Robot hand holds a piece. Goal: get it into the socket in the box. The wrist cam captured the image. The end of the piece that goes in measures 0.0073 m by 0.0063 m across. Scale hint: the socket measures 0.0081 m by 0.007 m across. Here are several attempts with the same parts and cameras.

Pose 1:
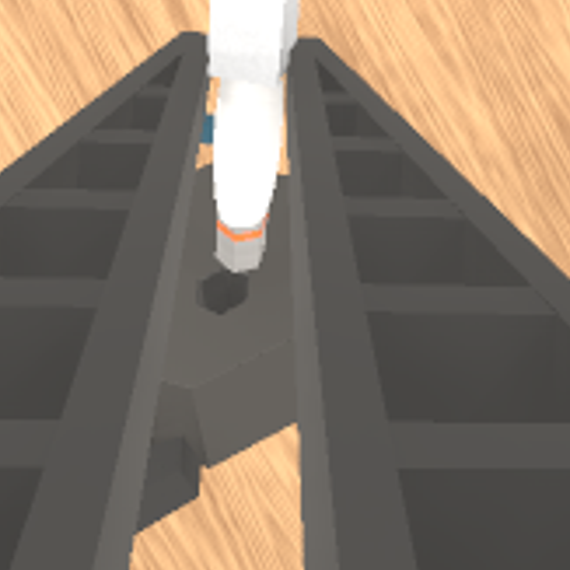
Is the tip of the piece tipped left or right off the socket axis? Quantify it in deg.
left, 11°
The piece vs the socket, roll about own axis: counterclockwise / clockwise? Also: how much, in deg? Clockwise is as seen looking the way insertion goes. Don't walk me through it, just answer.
clockwise, 14°
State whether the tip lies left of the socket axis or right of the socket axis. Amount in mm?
right, 3.4 mm
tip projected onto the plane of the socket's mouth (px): (244, 274)

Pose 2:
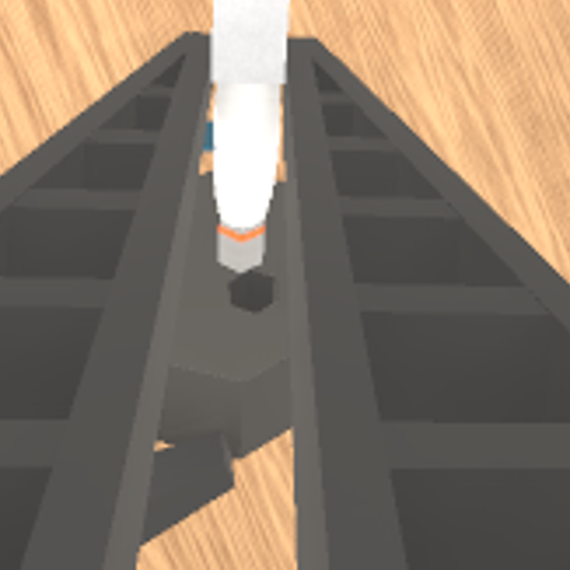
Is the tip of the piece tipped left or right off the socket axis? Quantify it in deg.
0°
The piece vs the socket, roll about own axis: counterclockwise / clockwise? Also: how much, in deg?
clockwise, 10°
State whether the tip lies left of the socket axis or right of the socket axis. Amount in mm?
left, 2.1 mm
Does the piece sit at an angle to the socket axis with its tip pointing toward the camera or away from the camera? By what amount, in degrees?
0°
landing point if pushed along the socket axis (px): (238, 305)

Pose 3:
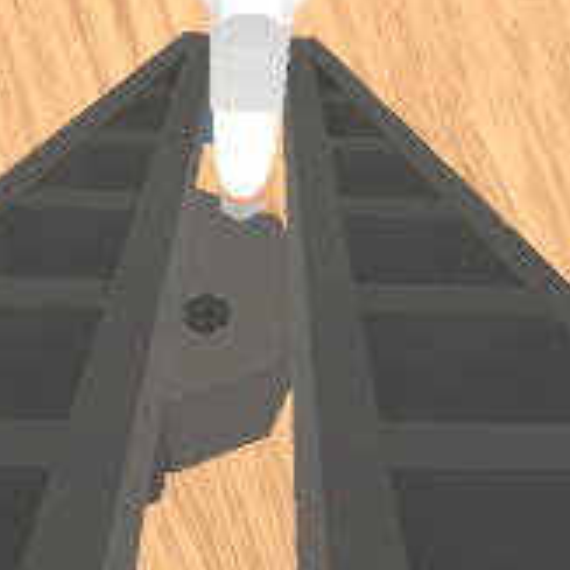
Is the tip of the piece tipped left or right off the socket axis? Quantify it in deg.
right, 1°
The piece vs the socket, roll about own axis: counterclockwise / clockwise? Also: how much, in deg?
0°
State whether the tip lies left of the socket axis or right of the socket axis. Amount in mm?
right, 4.6 mm
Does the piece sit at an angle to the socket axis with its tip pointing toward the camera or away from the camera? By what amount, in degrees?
away, 20°
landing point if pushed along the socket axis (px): (235, 291)

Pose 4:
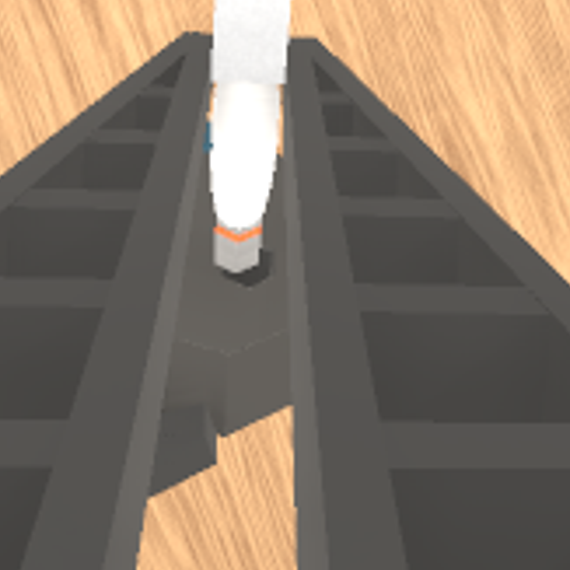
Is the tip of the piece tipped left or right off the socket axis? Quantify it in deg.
0°
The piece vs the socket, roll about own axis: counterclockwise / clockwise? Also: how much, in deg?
clockwise, 5°
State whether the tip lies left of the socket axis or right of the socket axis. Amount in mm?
left, 1.8 mm
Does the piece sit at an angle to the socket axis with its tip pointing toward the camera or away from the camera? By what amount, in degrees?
0°
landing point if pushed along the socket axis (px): (236, 267)

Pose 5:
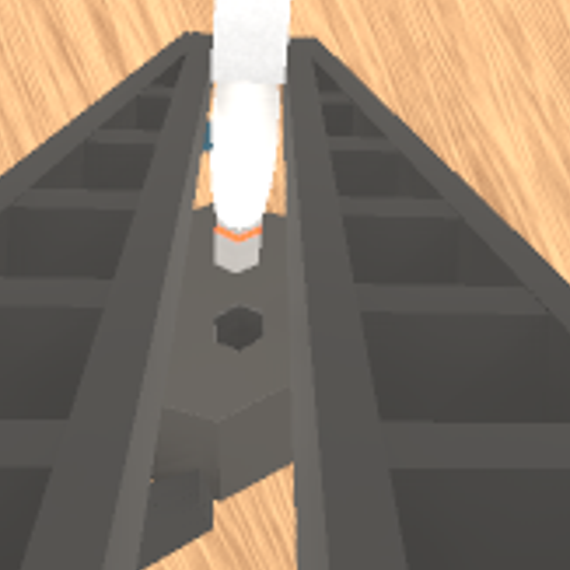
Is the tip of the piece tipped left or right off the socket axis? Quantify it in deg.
left, 4°
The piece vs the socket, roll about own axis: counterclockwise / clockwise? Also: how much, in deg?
clockwise, 4°
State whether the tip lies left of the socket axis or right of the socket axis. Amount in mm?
0.0 mm
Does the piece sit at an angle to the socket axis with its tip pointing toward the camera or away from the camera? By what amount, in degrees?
away, 2°
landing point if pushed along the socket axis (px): (239, 326)

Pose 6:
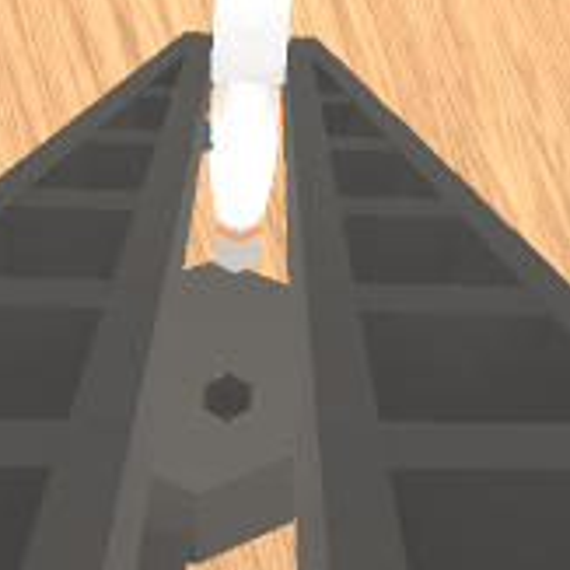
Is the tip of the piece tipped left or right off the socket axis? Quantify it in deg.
0°
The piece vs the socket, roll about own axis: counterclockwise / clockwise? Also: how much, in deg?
0°
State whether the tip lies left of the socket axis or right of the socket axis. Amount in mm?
0.0 mm
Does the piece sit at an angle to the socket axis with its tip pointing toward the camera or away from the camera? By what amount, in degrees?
0°
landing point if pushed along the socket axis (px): (228, 395)
